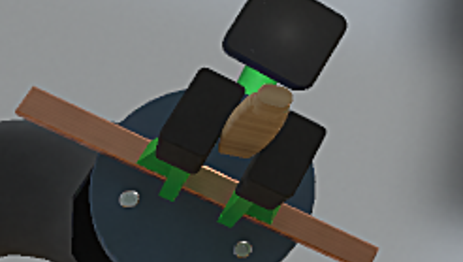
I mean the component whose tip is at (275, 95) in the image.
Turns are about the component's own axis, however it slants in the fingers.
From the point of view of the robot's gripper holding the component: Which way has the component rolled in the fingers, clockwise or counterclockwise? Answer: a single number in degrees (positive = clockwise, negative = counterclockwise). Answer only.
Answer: 15.2

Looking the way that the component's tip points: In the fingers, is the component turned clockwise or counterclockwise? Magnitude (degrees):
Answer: Clockwise, 15.2°

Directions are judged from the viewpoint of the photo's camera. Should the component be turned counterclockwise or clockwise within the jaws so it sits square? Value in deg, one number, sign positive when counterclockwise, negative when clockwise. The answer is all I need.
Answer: -15.2

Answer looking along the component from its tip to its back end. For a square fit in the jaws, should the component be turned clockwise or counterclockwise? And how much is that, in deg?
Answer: Clockwise, 15.2°
